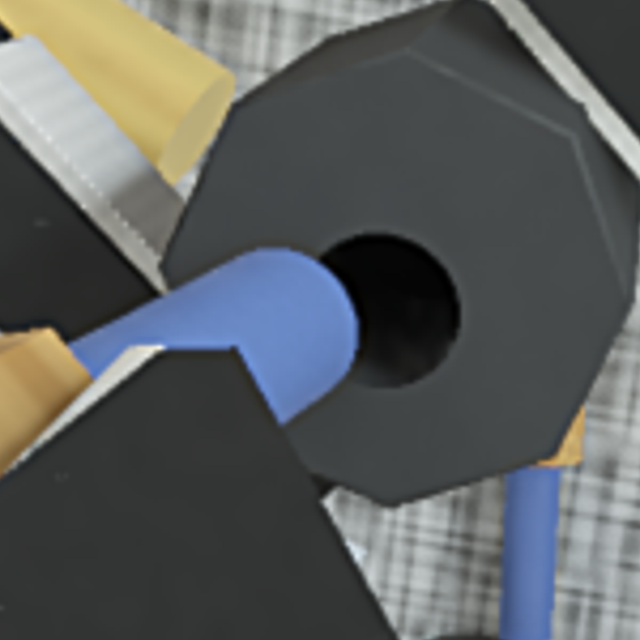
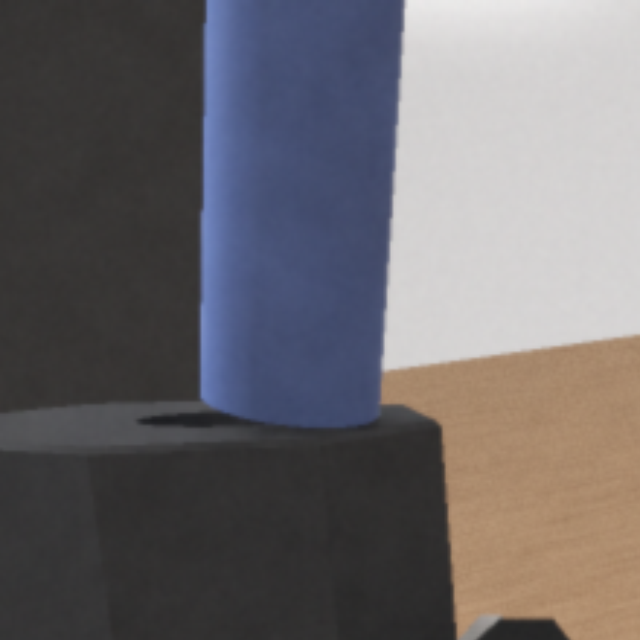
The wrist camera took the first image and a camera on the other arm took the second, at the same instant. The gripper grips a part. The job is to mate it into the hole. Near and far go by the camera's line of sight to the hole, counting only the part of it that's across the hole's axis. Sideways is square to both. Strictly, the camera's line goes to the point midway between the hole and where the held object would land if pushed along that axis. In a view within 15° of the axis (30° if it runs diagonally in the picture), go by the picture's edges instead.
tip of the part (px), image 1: [281, 326]
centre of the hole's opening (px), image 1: [380, 311]
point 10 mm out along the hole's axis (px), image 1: [359, 347]
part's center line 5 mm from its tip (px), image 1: [250, 345]
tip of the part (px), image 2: [291, 403]
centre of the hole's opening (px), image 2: [226, 418]
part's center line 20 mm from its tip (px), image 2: [305, 50]
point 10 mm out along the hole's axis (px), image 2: [207, 252]
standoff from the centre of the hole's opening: 1.3 mm
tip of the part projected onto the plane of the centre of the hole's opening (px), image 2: [293, 424]
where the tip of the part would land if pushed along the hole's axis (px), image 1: [284, 322]
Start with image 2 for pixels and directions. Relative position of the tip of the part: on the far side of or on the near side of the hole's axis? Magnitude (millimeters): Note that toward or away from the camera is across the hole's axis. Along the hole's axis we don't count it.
near side, 5.0 mm
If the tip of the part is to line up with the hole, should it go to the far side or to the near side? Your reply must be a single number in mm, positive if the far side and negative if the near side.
5.0
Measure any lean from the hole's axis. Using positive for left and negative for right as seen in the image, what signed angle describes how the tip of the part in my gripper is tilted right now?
7°
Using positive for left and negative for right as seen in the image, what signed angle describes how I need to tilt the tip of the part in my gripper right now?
-7°
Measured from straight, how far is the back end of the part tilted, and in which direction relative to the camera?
10°, toward the camera
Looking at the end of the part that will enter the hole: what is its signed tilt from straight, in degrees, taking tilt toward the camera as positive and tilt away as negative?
-10°
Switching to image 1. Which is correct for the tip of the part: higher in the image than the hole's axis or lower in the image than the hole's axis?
lower
